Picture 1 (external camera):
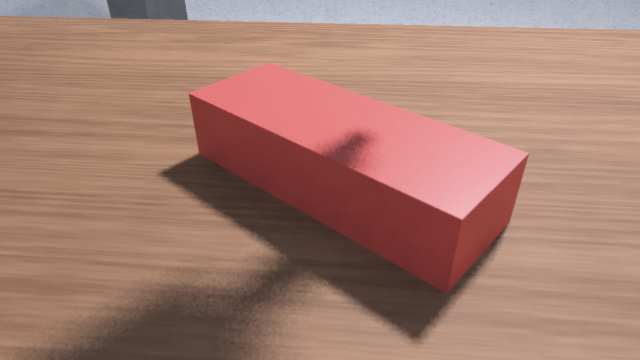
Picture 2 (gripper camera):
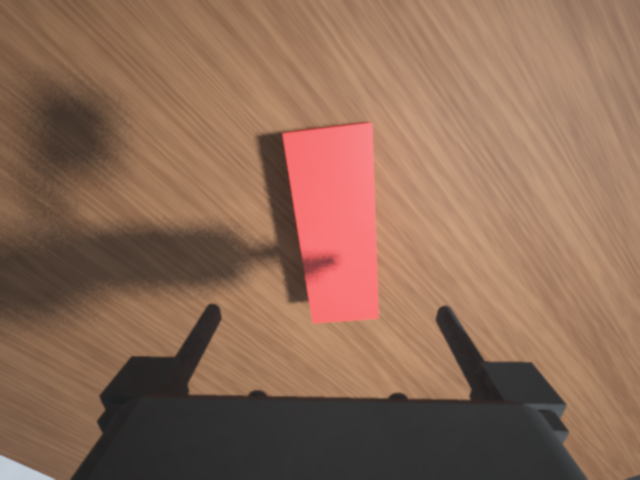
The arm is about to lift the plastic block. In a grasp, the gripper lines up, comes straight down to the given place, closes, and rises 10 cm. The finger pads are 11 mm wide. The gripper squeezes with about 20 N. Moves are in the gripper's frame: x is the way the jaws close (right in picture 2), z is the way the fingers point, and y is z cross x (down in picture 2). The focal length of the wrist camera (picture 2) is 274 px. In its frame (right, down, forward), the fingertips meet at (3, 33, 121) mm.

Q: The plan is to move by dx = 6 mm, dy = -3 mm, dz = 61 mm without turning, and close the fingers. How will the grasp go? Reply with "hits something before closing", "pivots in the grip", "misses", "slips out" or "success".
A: misses

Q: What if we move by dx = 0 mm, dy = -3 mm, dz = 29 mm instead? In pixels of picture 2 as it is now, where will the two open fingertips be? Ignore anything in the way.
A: (239, 273) and (417, 274)

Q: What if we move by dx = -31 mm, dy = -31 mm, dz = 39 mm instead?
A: (181, 216) and (359, 216)
